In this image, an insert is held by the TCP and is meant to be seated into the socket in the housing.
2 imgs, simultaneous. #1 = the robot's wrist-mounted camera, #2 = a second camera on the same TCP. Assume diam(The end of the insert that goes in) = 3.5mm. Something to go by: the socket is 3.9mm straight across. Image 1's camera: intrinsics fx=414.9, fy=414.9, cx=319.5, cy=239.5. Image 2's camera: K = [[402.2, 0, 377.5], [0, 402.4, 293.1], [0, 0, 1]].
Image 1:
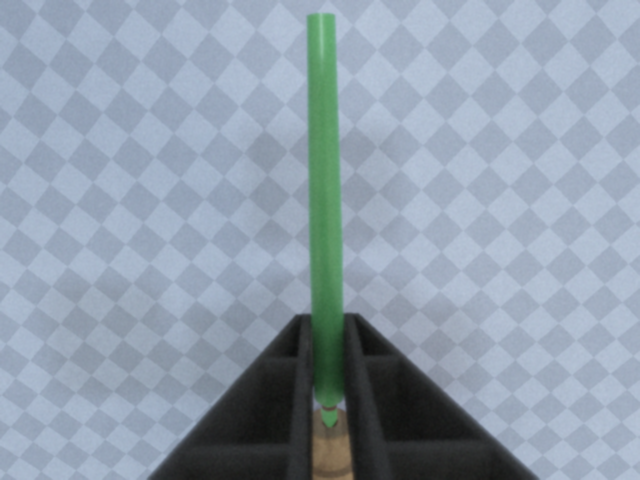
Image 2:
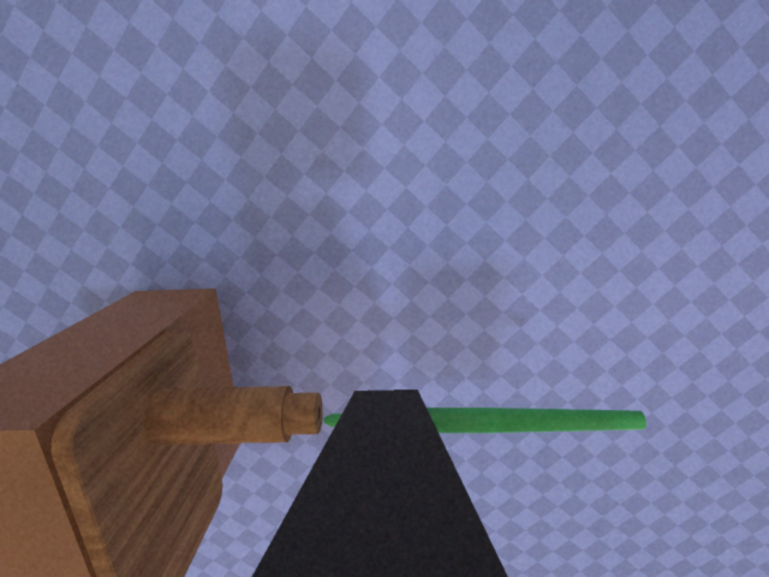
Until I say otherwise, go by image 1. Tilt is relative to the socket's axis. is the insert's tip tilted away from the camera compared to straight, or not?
yes

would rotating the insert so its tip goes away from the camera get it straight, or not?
no

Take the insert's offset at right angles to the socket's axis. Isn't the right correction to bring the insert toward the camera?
No
